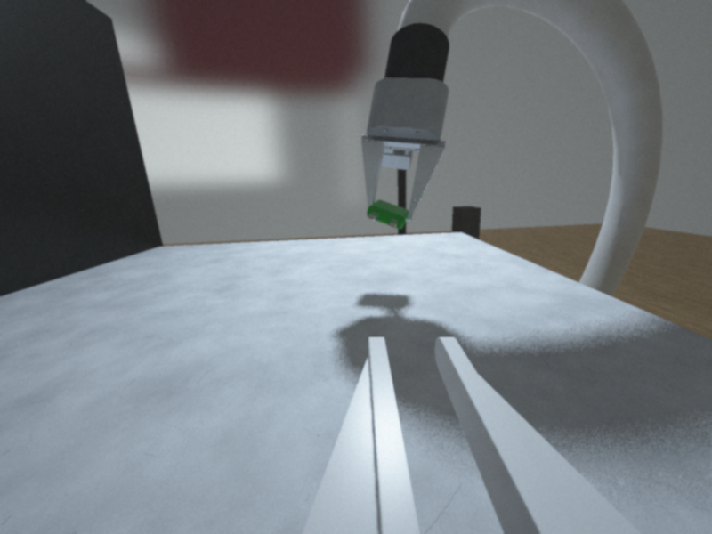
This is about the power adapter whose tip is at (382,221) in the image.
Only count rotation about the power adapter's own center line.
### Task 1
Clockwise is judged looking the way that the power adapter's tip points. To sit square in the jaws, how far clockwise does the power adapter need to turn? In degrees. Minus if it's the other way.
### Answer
+13

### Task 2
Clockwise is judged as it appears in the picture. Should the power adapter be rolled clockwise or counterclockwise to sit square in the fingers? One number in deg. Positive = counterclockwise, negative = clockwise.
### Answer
+13

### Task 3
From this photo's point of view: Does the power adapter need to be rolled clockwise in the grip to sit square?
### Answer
no

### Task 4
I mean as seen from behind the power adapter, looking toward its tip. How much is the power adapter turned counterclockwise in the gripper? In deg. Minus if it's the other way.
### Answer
+13
